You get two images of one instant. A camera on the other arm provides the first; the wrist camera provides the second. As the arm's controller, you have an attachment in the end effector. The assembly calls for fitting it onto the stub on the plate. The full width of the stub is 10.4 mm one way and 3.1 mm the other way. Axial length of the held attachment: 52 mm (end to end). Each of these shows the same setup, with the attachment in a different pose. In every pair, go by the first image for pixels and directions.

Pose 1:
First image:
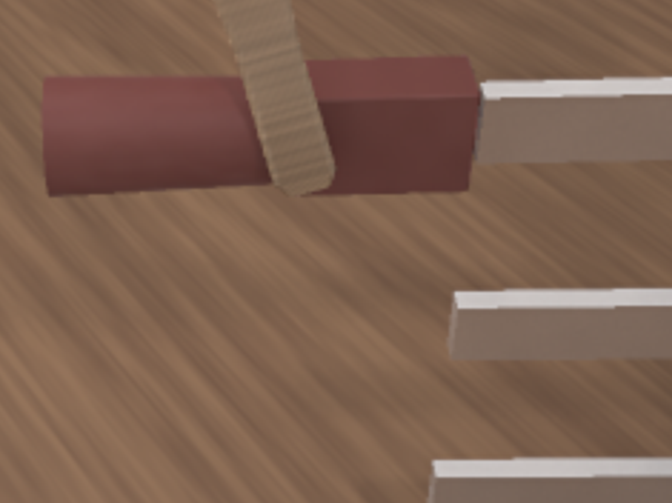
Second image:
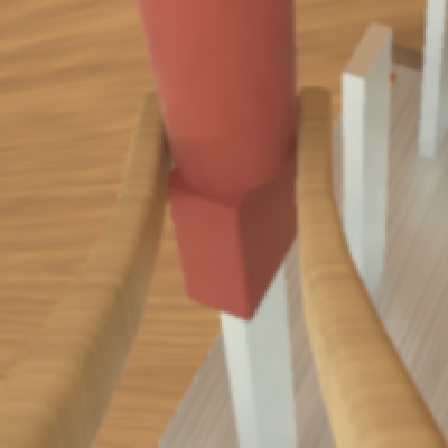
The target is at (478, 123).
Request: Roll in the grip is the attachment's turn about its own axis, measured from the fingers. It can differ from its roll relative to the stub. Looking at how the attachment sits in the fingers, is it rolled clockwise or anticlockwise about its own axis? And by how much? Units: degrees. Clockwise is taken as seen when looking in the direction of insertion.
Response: clockwise, 25.1°

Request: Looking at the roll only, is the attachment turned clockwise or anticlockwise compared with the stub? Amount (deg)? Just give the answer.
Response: 0.0°

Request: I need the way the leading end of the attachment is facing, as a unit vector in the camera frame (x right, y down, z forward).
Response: [1.00, -0.03, -0.07]

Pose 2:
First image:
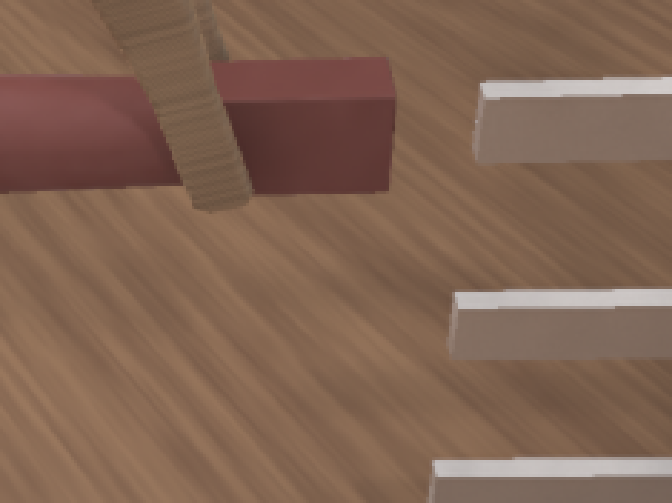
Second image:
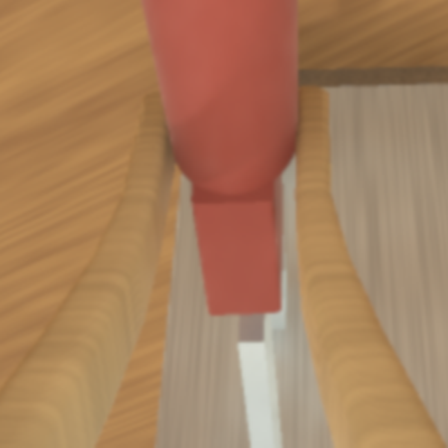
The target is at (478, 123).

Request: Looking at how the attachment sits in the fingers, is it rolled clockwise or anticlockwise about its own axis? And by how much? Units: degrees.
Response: 0.0°

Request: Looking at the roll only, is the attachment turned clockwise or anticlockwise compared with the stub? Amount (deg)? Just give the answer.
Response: 0.0°

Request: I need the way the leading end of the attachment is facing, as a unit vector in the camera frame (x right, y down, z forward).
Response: [1.00, -0.03, -0.08]

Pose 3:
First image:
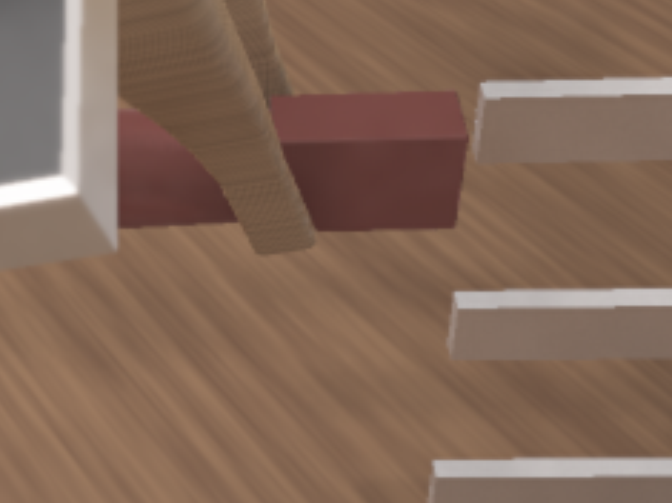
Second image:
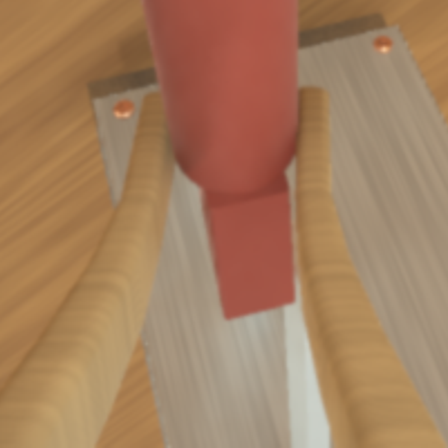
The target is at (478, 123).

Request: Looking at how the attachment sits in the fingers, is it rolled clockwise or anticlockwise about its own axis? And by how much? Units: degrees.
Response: anticlockwise, 13.1°

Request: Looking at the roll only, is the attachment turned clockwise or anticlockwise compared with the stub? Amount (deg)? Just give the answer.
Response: clockwise, 3.6°

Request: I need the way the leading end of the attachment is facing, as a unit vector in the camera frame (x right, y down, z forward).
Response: [1.00, -0.03, -0.07]

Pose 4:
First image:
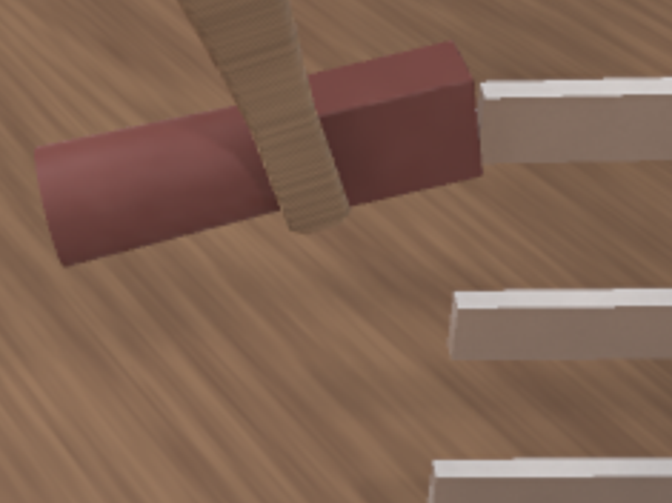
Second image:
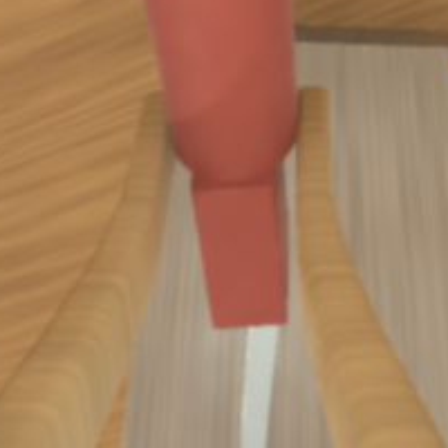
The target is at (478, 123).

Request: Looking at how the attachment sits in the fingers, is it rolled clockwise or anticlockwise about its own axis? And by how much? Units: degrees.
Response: anticlockwise, 0.2°

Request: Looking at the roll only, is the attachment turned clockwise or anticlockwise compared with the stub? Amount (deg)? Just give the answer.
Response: 0.0°

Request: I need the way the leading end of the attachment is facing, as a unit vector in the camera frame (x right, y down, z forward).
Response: [0.97, -0.24, -0.07]

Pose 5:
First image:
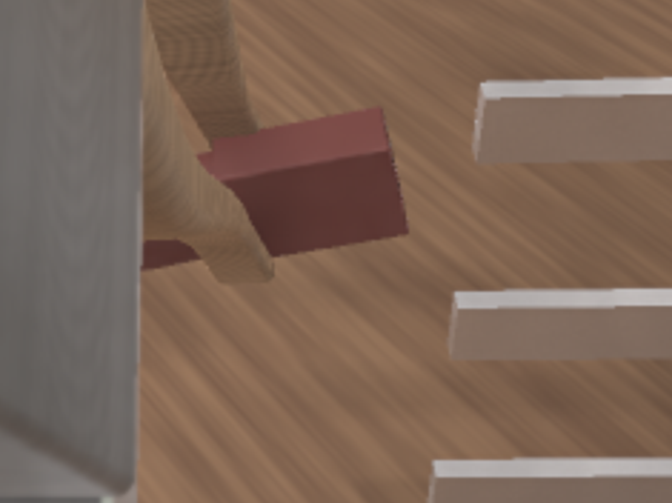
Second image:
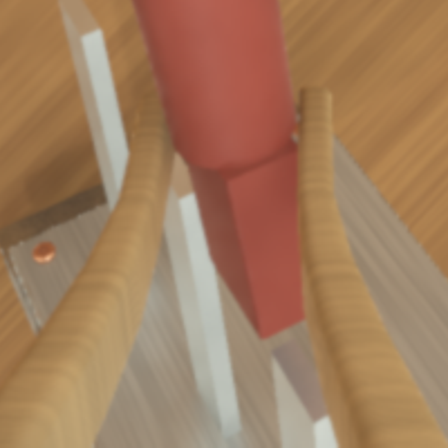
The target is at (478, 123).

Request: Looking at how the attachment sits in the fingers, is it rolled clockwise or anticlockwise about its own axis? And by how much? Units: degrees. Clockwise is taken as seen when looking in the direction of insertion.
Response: anticlockwise, 26.0°

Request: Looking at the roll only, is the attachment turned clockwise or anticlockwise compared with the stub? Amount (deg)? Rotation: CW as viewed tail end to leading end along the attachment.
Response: clockwise, 2.0°

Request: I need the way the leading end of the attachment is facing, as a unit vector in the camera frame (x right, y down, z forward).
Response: [0.95, -0.20, -0.22]

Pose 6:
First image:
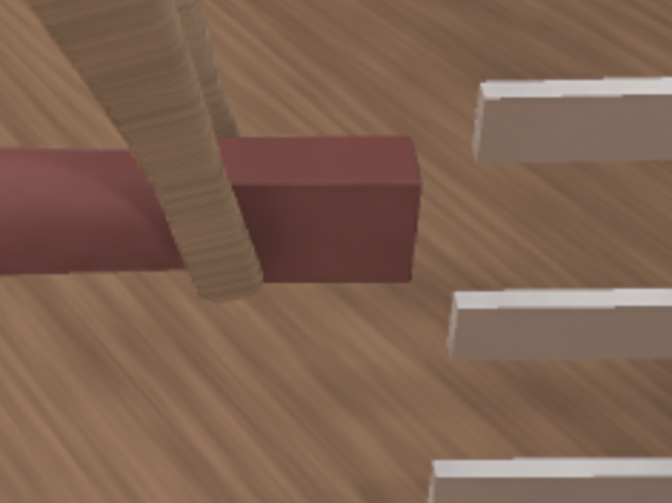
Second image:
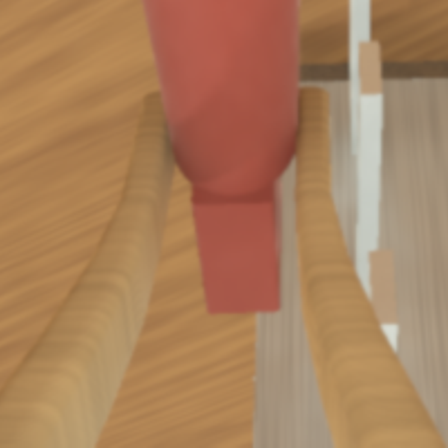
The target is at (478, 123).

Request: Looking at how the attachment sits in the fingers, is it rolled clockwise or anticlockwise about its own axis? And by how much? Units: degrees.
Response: 0.0°

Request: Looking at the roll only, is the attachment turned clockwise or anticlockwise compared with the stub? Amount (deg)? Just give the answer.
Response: 0.0°

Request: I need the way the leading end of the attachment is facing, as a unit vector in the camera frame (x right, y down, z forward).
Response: [1.00, -0.01, -0.08]
